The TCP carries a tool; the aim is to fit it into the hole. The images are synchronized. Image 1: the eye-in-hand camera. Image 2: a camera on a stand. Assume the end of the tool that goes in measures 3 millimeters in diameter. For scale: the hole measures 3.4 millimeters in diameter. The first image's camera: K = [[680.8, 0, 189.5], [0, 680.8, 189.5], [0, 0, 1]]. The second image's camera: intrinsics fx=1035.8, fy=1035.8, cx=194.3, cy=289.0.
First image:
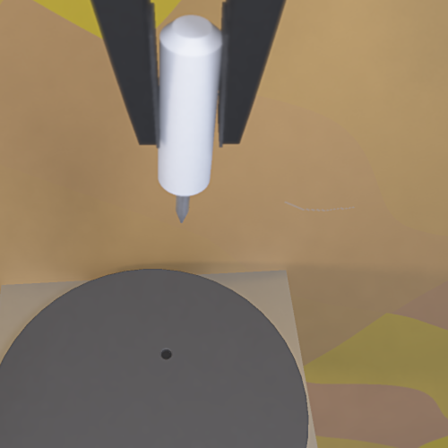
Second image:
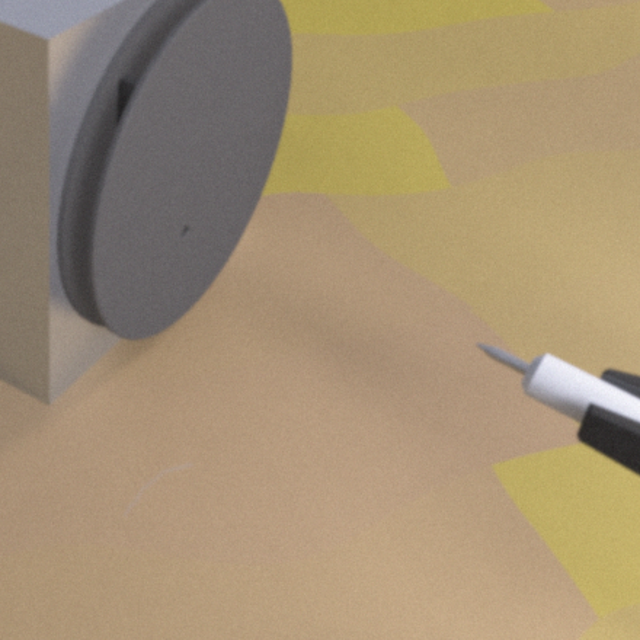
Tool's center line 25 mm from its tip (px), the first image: [186, 139]
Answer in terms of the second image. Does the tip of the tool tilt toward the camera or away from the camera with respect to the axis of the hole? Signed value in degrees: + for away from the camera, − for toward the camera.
0
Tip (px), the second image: [476, 343]
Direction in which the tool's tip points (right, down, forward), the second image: [-0.82, -0.45, 0.36]
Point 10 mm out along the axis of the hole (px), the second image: [217, 246]
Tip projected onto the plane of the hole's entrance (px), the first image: [183, 376]
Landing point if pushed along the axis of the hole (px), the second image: [177, 216]
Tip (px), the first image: [181, 222]
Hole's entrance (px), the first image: [166, 353]
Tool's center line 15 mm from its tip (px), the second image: [537, 374]
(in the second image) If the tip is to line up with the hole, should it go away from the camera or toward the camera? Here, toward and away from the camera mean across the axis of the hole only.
Away
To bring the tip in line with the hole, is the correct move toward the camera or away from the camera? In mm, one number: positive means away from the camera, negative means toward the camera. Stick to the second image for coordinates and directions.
9
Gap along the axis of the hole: 81 mm
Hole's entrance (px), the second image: [185, 232]
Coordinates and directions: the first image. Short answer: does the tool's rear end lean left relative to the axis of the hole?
No
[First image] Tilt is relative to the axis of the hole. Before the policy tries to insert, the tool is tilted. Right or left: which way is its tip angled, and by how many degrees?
Left, 2 degrees
